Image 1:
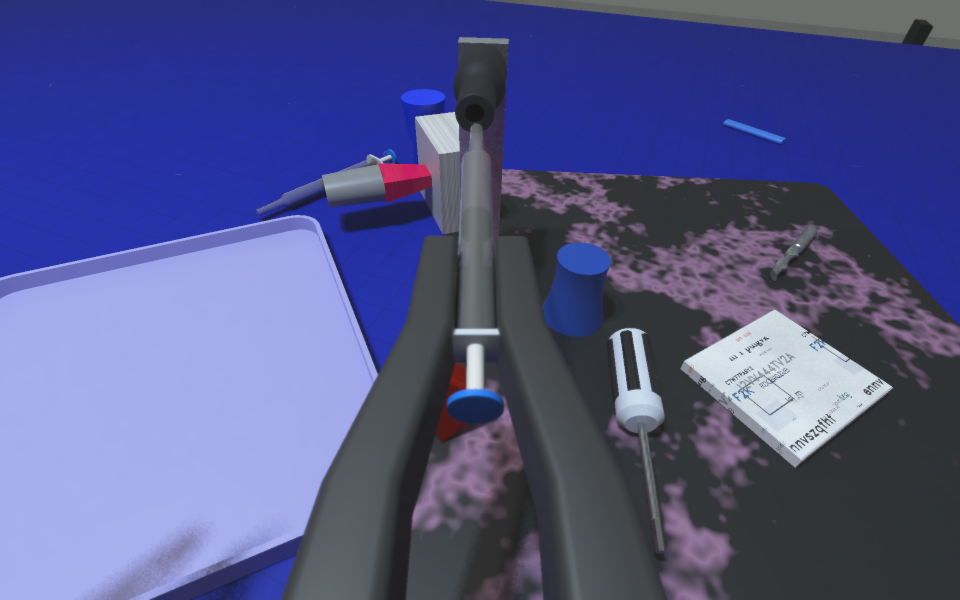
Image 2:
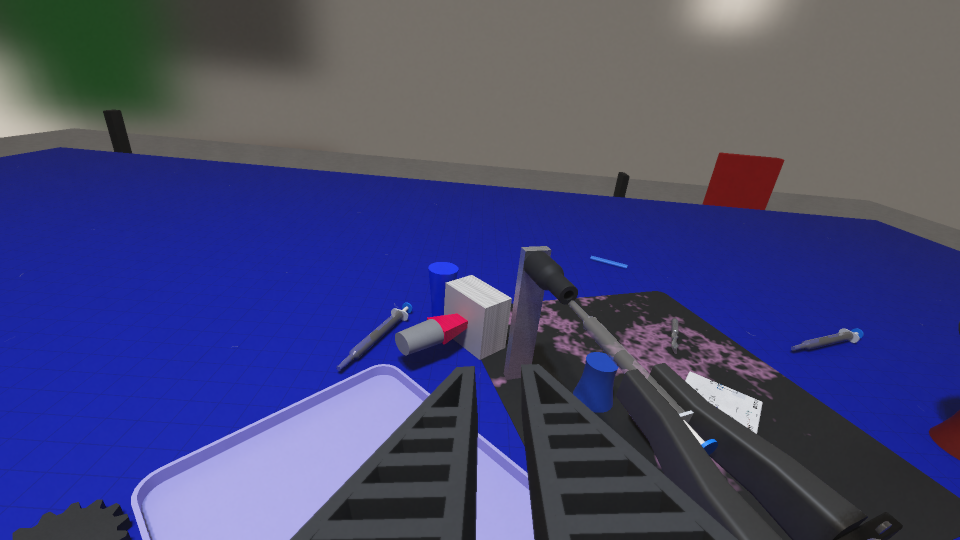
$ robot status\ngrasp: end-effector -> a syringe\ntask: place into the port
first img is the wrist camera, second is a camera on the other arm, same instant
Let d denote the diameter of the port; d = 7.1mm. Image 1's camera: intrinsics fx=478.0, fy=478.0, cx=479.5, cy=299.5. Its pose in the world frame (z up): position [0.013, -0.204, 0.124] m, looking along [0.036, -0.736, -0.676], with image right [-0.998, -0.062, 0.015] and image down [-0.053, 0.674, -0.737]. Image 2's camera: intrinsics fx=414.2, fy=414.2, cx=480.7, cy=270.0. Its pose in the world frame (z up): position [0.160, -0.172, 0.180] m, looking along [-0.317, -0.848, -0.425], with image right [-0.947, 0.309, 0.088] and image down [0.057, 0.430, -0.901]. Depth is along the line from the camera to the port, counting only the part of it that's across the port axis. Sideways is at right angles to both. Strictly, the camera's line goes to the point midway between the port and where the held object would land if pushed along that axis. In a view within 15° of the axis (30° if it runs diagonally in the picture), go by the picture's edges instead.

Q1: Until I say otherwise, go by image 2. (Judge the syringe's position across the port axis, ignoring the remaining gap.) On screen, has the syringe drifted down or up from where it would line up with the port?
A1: Down

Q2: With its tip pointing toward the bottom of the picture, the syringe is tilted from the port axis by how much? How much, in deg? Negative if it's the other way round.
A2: -2

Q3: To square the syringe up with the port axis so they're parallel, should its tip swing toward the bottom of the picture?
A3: Yes

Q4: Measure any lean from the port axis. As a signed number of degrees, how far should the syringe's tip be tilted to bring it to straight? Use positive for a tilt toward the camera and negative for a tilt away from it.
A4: -7°

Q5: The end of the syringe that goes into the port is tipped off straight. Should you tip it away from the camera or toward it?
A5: away

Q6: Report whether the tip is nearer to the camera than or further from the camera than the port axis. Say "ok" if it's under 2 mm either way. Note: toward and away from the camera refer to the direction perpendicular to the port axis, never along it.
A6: Further

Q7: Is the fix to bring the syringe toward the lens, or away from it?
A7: Toward the lens, 3.4 mm.
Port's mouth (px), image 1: (474, 114)
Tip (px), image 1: (476, 129)
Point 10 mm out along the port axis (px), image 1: (472, 125)
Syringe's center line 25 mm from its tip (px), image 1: (476, 169)
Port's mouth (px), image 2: (568, 295)
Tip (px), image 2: (571, 303)
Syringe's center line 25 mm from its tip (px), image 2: (594, 327)
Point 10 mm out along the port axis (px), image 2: (576, 303)
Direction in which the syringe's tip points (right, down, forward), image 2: [-0.36, -0.52, 0.78]
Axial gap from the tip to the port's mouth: 3.3 mm
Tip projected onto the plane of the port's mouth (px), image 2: (569, 300)
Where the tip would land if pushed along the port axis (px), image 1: (477, 125)

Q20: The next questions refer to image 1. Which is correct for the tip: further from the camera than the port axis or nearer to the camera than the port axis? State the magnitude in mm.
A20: 3.7 mm further

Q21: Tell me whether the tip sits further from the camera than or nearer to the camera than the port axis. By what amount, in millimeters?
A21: 3.7 mm further

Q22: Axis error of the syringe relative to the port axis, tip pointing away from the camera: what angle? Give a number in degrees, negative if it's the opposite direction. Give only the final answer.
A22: -5

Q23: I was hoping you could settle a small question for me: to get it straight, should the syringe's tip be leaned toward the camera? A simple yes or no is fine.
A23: No
